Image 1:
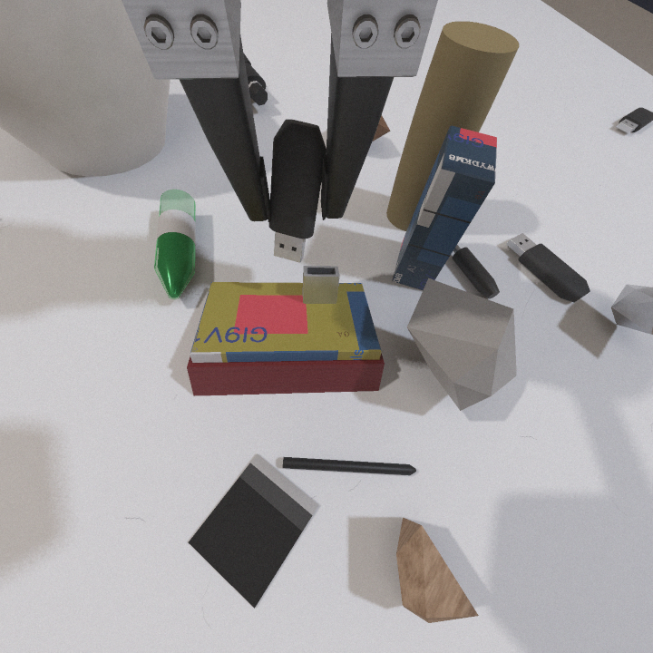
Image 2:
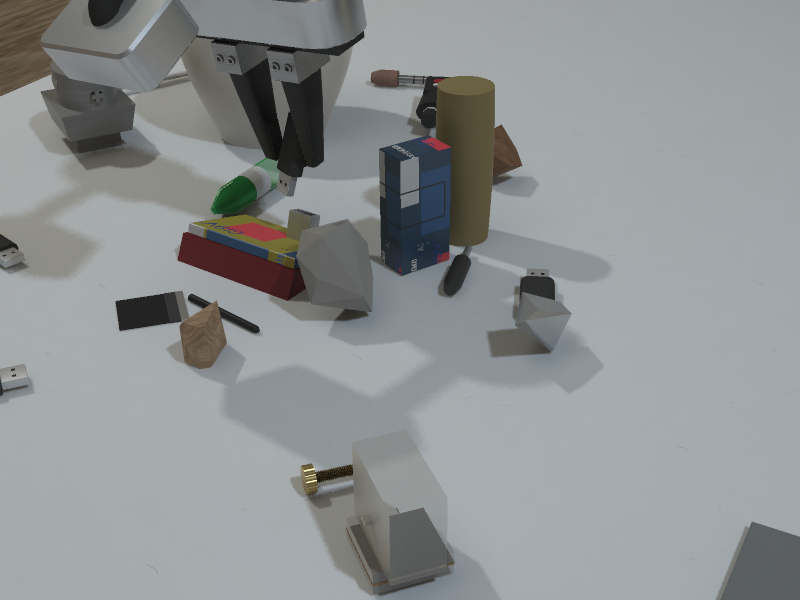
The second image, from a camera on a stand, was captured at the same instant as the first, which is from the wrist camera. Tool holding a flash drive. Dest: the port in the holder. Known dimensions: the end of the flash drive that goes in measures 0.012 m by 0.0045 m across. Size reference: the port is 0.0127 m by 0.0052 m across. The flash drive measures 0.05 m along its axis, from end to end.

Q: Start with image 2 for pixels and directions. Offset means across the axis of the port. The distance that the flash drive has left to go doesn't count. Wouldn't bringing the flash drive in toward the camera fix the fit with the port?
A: Yes
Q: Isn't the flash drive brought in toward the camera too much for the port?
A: No
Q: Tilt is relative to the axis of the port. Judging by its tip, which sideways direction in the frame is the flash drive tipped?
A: Left
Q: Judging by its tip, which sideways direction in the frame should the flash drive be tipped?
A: Right
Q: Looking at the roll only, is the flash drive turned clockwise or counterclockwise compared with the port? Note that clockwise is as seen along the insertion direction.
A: clockwise
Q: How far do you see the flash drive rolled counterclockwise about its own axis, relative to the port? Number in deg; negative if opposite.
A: -19
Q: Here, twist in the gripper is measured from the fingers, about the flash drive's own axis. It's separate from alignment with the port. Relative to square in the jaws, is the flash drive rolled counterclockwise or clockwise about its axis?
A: clockwise
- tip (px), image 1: (288, 257)
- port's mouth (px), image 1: (321, 271)
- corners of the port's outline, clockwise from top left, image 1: (307, 267), (334, 267), (335, 274), (307, 274)
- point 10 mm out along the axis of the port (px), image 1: (322, 251)
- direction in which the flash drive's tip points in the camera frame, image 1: [-0.16, 0.74, 0.65]
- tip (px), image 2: (284, 193)
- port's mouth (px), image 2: (304, 212)
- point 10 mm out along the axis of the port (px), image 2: (307, 195)
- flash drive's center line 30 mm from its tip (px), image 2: (295, 141)
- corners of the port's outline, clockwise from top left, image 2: (293, 210), (298, 209), (316, 215), (310, 216)
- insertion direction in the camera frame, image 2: [-0.15, 0.95, 0.29]
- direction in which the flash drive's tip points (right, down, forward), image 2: [-0.24, 0.92, 0.32]
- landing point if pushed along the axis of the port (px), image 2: (282, 206)
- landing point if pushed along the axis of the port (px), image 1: (288, 272)
